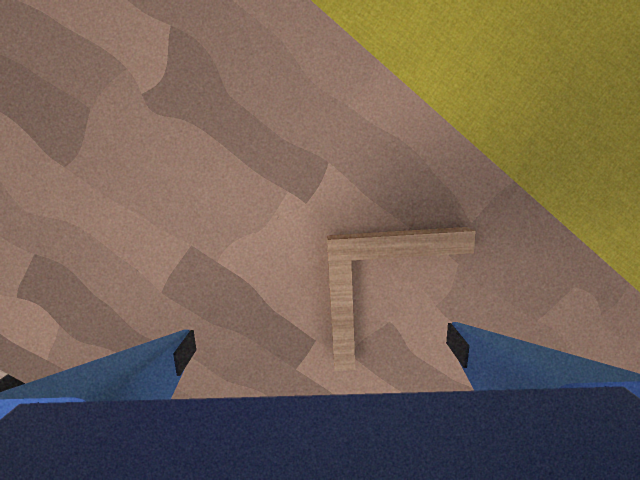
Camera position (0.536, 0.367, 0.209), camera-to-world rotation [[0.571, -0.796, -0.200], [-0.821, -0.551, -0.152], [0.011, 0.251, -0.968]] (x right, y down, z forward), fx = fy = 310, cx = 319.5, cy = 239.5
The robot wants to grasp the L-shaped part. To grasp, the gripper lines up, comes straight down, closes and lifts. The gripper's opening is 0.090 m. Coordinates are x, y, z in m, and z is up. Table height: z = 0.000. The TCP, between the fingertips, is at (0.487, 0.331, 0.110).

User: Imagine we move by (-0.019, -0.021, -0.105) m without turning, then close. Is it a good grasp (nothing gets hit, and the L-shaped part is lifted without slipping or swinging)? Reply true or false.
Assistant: true

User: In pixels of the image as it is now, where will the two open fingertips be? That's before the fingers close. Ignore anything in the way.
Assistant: (264, 291) and (391, 288)

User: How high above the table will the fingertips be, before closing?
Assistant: 0.006 m
